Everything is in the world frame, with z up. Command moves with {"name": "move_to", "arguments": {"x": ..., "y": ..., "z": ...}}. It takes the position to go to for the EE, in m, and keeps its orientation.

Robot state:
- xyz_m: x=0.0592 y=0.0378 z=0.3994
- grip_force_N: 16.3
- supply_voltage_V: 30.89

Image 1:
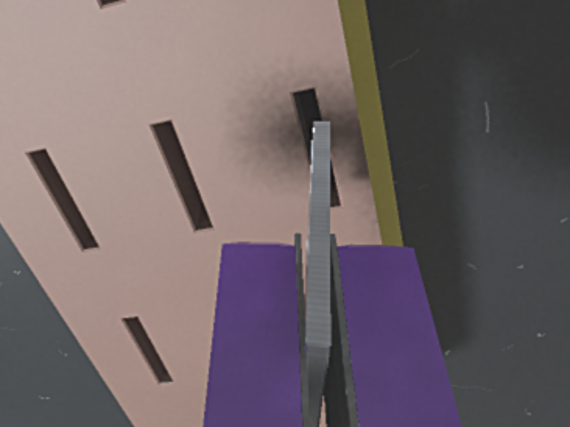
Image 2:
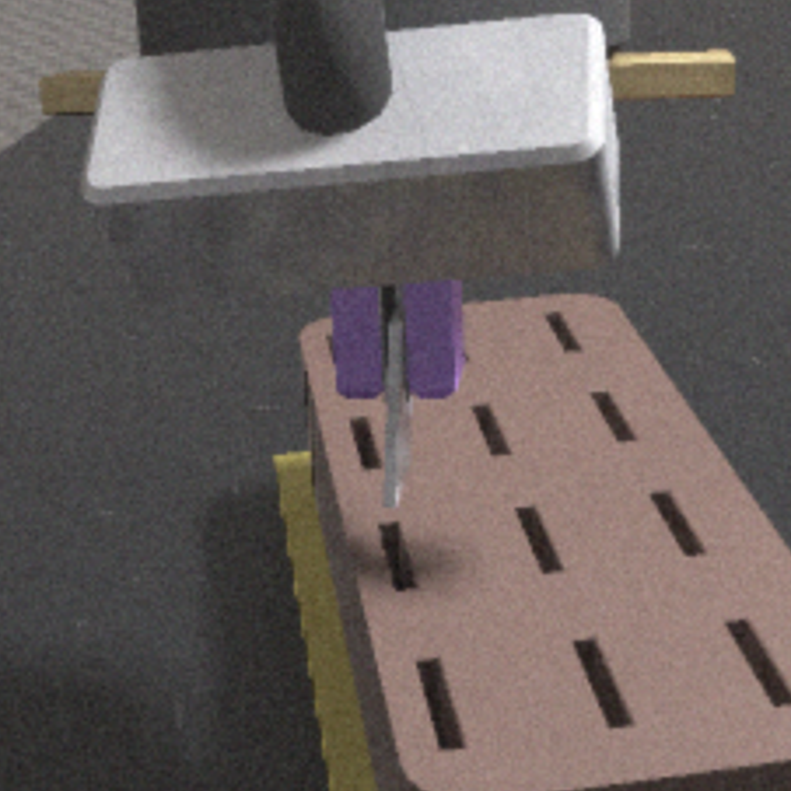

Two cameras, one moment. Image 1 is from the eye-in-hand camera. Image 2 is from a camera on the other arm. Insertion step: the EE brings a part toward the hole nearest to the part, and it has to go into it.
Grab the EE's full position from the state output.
x=0.0592 y=0.0378 z=0.3994
